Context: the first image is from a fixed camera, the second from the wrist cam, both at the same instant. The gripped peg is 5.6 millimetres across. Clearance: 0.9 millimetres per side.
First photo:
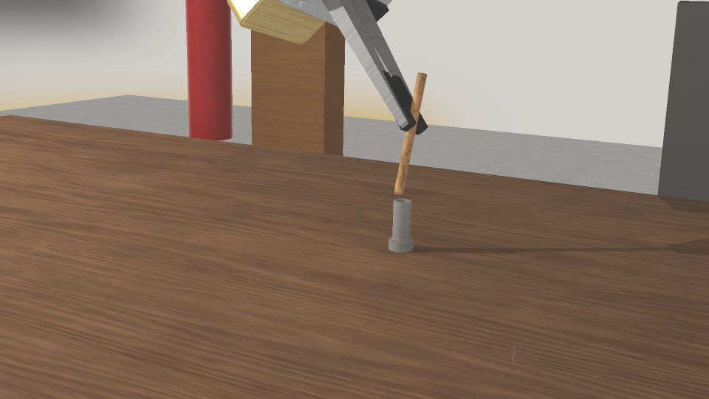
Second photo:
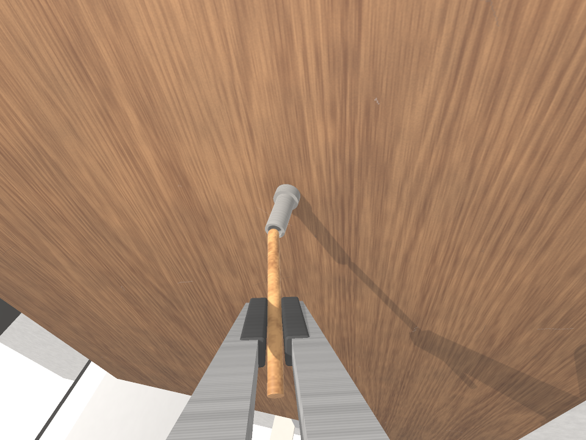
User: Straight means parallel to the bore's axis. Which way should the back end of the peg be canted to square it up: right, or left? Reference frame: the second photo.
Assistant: It should be canted left.
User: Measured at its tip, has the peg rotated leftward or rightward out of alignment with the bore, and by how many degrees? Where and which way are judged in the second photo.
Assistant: Leftward, 15°
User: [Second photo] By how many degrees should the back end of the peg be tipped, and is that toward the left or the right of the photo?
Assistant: 15°, toward the left.
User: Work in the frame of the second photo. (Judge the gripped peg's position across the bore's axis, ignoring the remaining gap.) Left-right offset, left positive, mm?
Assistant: 1 mm
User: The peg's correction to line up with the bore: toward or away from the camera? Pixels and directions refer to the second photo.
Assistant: Away
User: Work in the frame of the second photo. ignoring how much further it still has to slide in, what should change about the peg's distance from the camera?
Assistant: make it farther
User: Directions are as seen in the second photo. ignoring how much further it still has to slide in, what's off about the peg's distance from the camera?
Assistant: it's too close
